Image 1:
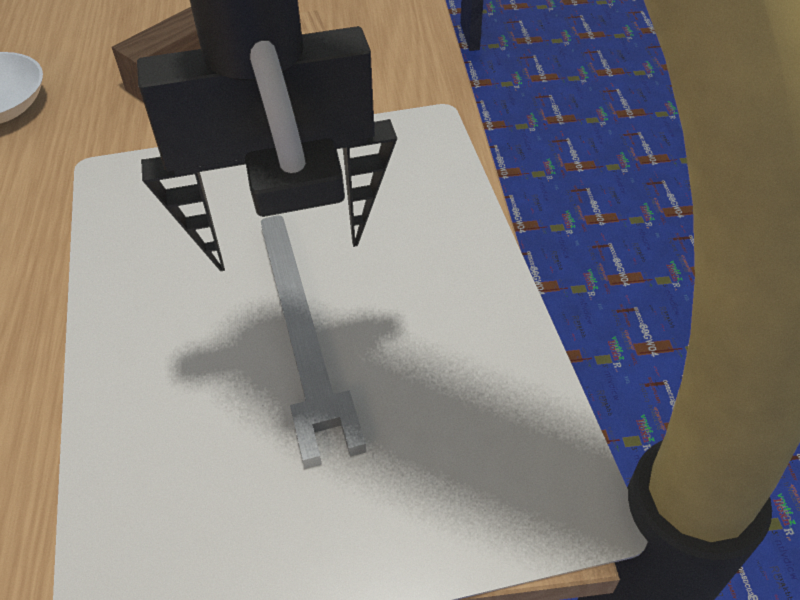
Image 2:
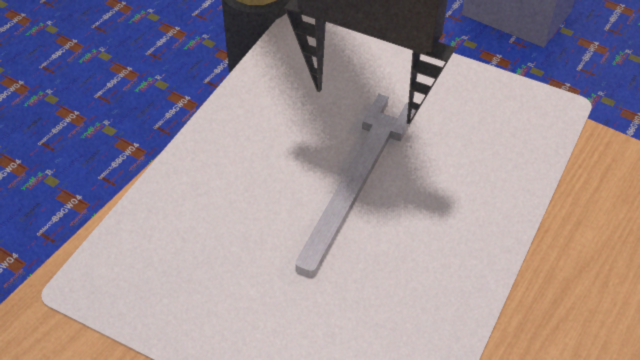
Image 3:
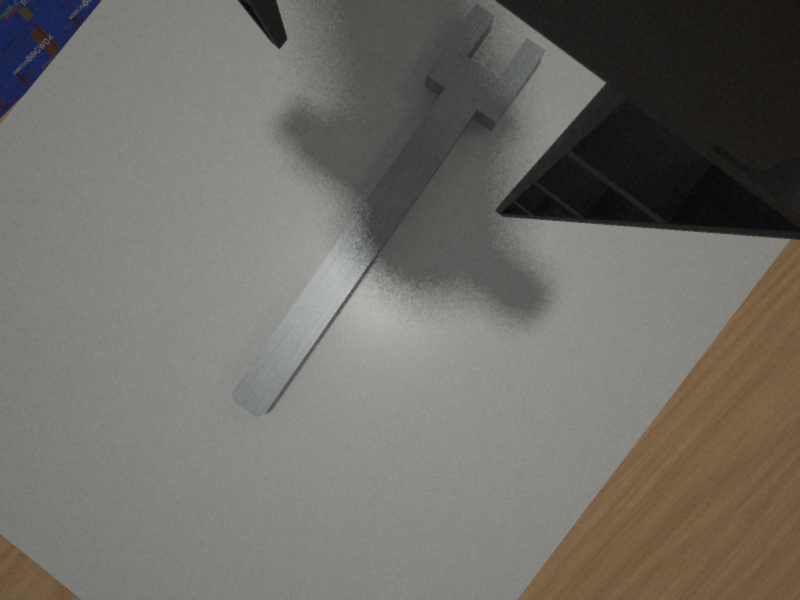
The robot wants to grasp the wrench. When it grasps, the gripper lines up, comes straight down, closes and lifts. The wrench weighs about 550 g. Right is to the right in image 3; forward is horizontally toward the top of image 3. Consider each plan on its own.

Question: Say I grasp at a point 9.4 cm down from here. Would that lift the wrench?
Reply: Yes.

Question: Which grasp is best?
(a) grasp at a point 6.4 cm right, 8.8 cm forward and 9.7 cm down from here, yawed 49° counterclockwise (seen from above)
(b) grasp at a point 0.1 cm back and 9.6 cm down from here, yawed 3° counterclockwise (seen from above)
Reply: (b)

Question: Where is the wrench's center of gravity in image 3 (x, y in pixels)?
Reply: [392, 200]
